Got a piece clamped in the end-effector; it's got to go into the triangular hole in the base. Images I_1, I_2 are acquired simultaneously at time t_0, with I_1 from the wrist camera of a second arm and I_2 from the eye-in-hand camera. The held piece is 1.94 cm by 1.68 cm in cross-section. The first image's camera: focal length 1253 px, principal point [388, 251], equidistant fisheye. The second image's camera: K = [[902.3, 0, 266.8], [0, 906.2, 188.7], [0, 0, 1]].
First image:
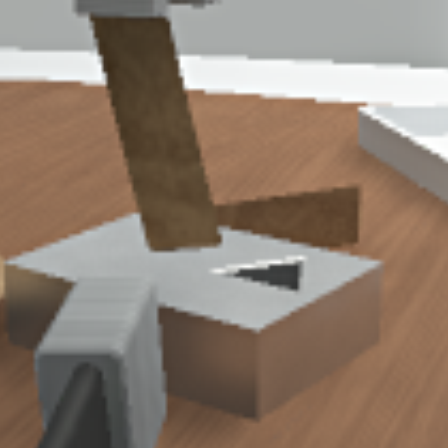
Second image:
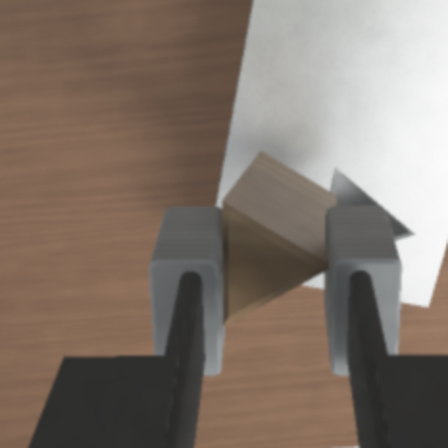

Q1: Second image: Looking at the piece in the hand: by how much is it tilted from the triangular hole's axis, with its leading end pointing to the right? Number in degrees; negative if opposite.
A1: 2

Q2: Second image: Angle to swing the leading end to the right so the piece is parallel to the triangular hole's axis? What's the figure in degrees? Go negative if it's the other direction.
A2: -2

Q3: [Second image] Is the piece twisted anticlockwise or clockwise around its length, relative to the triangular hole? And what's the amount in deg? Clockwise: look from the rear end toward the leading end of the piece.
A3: 11 deg anticlockwise

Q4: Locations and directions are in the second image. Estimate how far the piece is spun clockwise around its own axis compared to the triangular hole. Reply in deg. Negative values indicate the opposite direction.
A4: -11
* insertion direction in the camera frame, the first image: [-0.05, 0.95, 0.31]
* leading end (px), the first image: [196, 242]
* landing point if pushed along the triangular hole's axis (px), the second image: [285, 176]
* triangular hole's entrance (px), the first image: [271, 272]
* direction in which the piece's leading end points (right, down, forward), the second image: [0.08, -0.15, 0.98]

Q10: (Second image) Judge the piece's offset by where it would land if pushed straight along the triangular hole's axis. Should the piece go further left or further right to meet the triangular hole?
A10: right

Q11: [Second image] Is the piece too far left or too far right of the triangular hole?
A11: left
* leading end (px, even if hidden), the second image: [286, 193]

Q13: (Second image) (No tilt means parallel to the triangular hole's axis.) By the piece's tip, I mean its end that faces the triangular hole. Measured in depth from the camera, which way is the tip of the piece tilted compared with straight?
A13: Away from the camera
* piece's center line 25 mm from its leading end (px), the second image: [278, 214]

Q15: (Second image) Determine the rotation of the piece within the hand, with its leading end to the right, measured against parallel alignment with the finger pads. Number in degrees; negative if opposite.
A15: 4
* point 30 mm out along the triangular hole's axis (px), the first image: [273, 152]
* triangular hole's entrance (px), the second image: [354, 223]
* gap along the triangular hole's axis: 10.7 mm
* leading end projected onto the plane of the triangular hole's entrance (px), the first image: [196, 286]
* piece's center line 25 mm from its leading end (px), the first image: [170, 139]

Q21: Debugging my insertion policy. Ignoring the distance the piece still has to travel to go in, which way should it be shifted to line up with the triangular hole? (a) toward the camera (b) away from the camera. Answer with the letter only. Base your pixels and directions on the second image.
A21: b
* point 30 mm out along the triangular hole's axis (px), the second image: [366, 283]
